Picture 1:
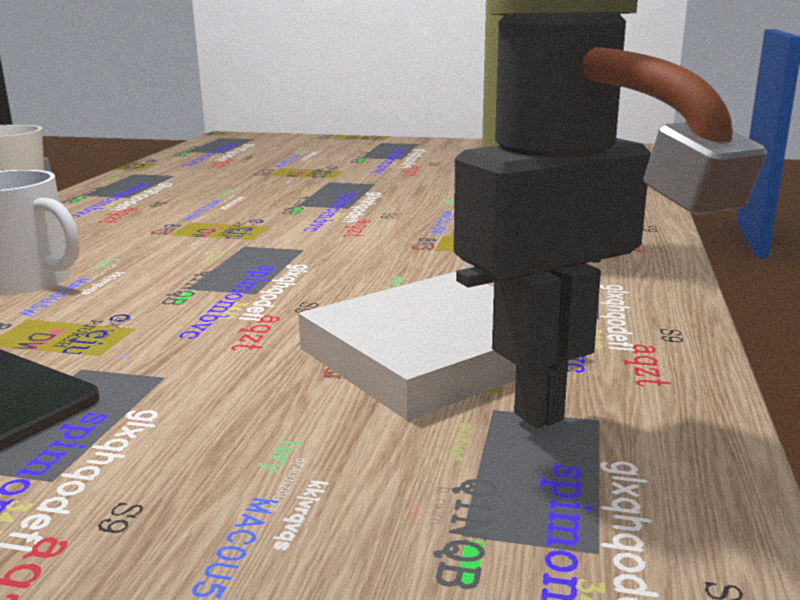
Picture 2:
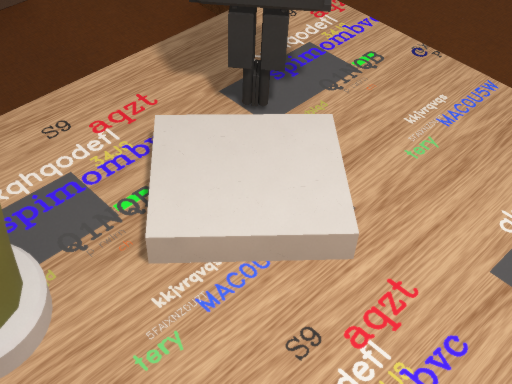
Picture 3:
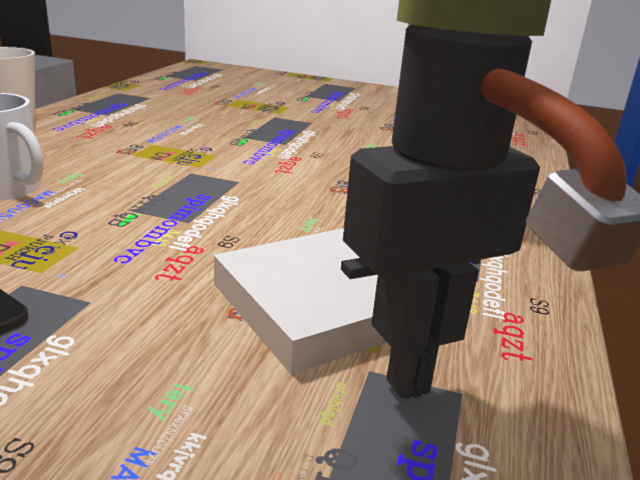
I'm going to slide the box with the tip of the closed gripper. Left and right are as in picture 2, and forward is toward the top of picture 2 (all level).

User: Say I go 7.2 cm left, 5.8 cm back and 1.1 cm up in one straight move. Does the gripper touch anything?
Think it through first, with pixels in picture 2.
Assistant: Path of the gripper's tip: (255, 98) to (157, 131)
Height above the table: 0.5 cm to 1.6 cm
After 6.0 cm, a finger hits the box at (200, 115).
Answer: Yes.
